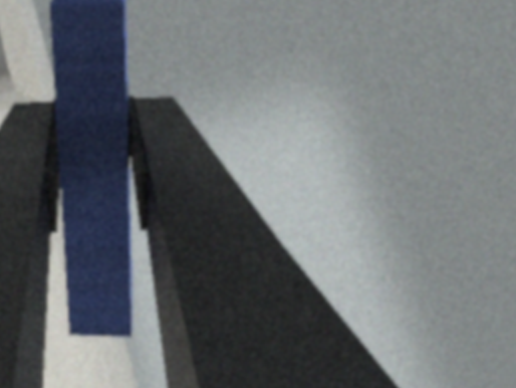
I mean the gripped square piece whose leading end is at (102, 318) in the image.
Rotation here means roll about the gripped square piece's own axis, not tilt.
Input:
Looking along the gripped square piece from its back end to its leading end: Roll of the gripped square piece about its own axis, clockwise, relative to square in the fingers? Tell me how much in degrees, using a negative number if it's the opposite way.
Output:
5

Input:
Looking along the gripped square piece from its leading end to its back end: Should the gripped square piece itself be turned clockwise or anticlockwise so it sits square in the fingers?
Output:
Clockwise

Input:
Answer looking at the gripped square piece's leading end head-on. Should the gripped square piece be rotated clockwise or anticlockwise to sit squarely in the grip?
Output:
Clockwise
